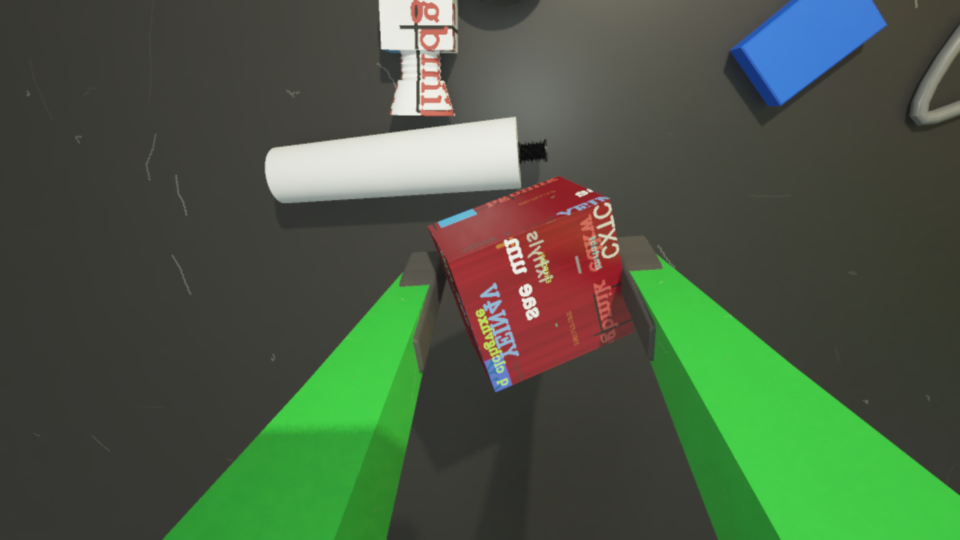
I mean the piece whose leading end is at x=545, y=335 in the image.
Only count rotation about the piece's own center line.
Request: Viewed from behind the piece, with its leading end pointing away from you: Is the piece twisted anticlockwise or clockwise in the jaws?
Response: Anticlockwise
